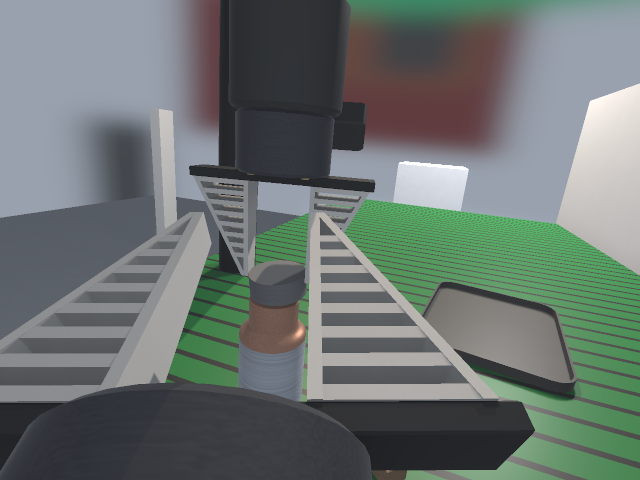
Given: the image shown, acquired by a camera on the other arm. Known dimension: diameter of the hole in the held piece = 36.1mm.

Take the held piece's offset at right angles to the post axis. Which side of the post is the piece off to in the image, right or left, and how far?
Right, 2.7 mm
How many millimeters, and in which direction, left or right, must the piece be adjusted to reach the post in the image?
2.7 mm, left
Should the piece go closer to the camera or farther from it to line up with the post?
Closer
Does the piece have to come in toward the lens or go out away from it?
in
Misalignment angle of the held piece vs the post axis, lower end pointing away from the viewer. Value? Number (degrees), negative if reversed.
+4
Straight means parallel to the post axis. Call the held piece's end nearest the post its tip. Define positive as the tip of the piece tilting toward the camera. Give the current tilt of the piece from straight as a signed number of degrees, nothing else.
-4
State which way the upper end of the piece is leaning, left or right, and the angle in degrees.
Left, 5 degrees
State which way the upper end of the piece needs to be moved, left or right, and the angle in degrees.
Right, 5 degrees
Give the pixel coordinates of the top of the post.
[274, 297]
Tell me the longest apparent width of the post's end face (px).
48 px
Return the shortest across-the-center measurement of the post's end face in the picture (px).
21 px
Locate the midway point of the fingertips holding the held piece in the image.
[278, 275]
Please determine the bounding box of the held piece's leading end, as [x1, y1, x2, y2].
[250, 278, 306, 306]
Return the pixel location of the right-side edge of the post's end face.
[298, 298]
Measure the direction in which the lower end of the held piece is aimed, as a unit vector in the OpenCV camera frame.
[0.01, 0.94, 0.35]
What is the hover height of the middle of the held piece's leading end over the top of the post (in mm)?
3.7 mm
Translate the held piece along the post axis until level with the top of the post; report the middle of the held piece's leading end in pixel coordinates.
[278, 296]
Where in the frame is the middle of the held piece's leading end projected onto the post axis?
[274, 293]
